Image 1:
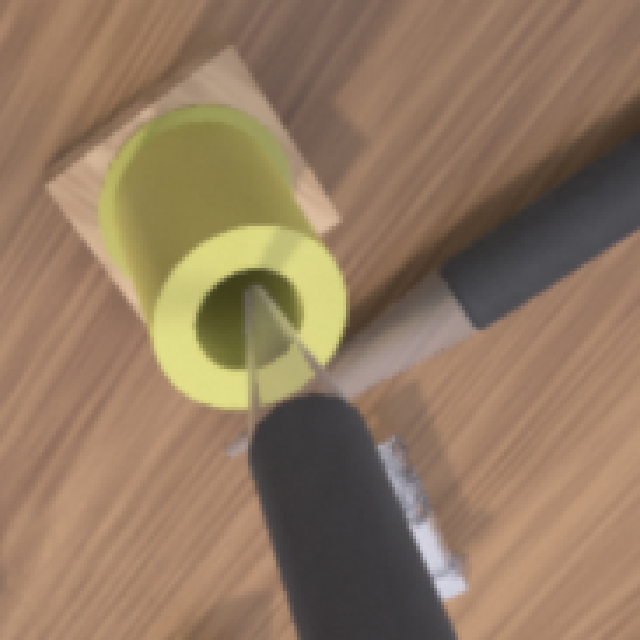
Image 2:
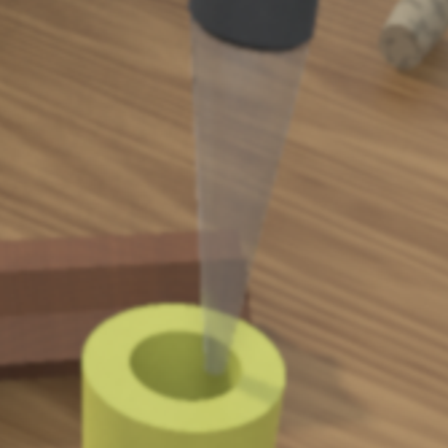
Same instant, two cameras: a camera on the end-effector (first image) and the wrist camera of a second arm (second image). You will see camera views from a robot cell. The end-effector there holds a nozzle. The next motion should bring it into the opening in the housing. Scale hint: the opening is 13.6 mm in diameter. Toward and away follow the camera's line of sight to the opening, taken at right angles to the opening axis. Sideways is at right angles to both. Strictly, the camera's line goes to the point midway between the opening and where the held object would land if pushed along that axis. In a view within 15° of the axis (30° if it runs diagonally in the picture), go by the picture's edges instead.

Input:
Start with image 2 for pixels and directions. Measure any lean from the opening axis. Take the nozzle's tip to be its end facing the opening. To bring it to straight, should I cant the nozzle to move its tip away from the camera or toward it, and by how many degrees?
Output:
Tip away from the camera, 3.1°

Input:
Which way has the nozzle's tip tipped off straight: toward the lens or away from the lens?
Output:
Toward the lens, by 3.1°.

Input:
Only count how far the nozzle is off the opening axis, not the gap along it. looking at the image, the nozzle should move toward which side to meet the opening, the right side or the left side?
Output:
the left side

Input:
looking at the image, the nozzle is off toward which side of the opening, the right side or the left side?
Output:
the right side

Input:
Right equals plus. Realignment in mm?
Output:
-3 mm
